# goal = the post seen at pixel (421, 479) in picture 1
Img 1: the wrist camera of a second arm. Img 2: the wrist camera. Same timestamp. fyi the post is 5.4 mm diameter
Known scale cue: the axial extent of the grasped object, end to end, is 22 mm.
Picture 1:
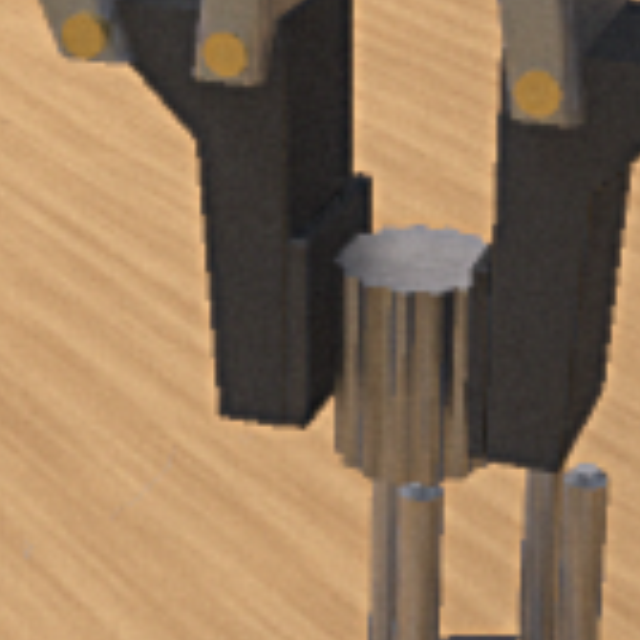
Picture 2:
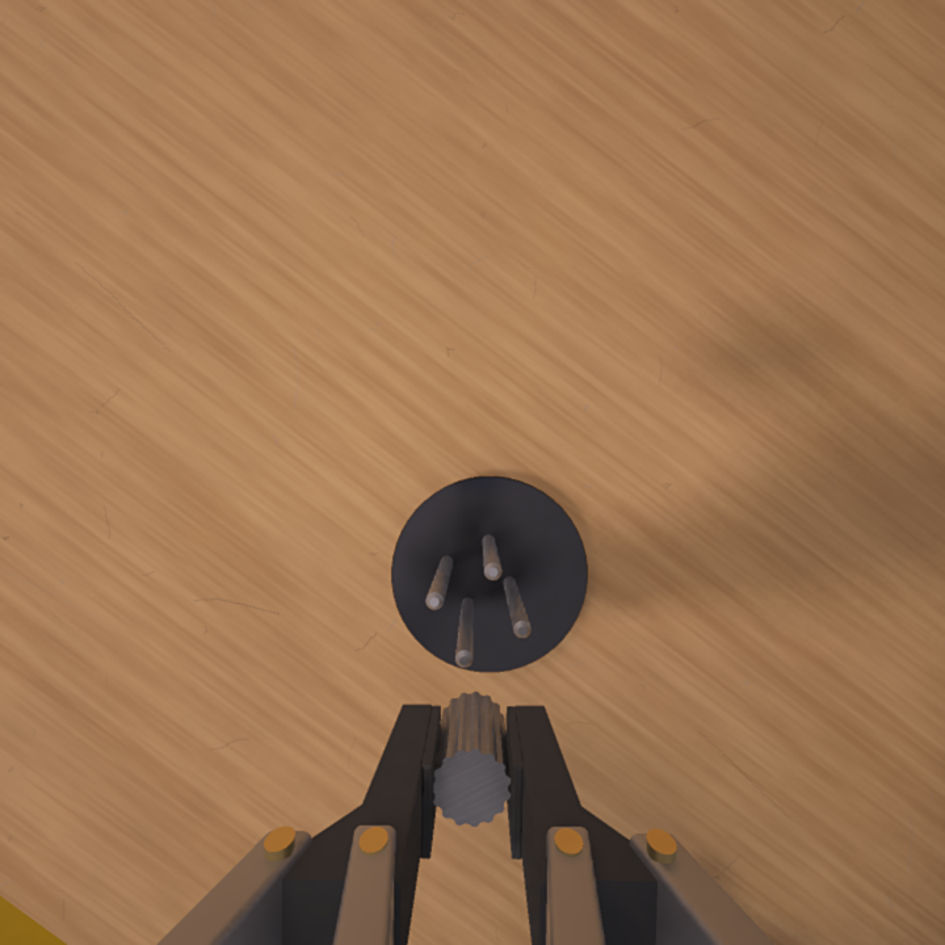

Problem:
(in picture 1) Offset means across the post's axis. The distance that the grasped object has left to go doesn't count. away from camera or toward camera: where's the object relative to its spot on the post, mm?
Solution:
toward camera, 12.4 mm

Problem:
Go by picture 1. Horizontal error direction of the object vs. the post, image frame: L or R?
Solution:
L
